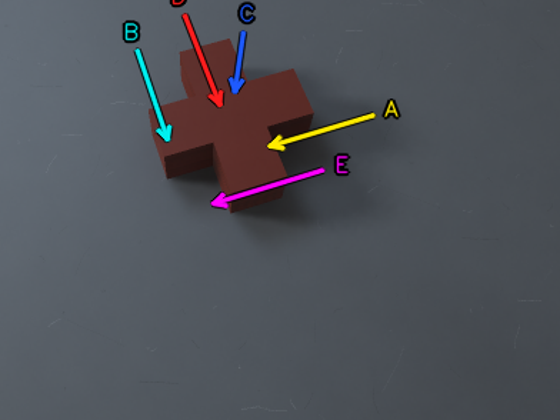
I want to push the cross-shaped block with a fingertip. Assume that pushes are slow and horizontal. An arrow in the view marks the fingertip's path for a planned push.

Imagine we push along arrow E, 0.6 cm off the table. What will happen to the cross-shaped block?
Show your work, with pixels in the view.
The push goes from [322, 170] to [213, 203].
In the view, it goes mostly left.
The center of mass is at [230, 124]. Projected to the push's height, it's at [229, 130].
The push's line passes below the center of mass.
Pushing left, below the center of mass, turns it clockwise.
Answer: It slides, and turns clockwise by about 45° (seen from above).
